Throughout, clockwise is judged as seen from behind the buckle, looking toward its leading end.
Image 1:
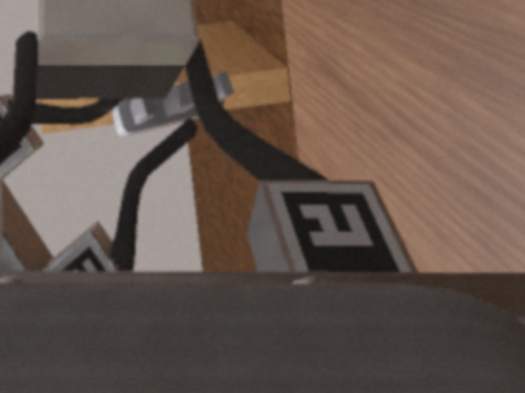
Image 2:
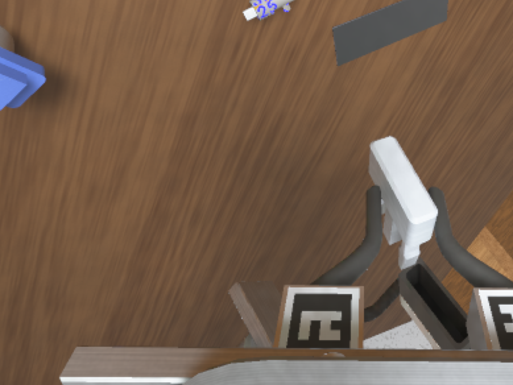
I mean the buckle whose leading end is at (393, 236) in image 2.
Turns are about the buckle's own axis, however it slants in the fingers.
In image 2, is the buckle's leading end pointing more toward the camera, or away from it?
Away
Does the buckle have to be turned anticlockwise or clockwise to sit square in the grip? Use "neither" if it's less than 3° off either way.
Clockwise
